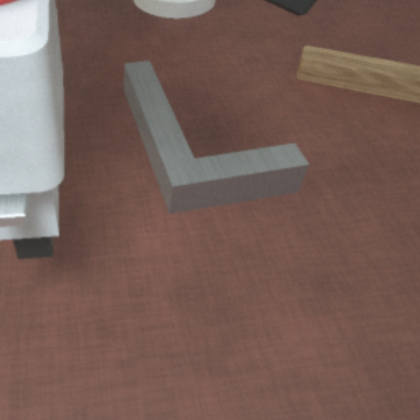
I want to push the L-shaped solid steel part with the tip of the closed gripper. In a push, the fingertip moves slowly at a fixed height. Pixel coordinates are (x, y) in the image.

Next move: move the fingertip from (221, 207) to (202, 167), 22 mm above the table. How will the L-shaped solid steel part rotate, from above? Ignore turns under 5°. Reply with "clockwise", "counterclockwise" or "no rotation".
no rotation
